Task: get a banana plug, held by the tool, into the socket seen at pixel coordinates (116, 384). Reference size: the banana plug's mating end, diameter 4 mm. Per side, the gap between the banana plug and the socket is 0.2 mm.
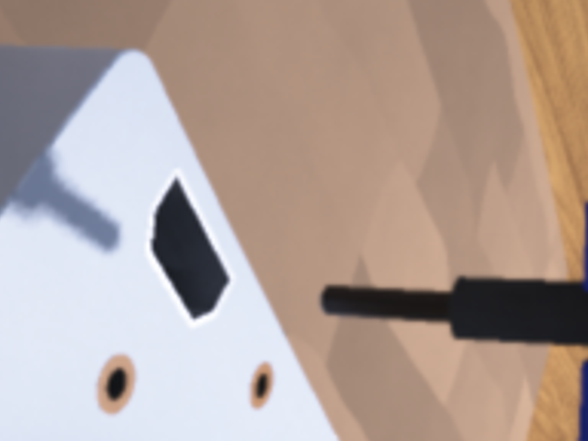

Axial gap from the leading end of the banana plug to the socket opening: 21.5 mm
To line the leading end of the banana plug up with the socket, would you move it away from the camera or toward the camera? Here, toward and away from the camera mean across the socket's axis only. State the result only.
Toward
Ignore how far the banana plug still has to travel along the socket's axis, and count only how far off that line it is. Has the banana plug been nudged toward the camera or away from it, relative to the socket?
Away from it
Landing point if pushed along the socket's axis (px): (185, 274)
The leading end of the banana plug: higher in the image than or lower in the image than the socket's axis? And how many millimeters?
Higher, 16.5 mm
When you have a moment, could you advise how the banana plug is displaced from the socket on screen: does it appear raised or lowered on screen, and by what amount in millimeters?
Raised, 16.5 mm
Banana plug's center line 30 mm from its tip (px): (555, 312)
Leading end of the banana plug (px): (324, 299)
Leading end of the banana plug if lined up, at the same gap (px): (261, 423)
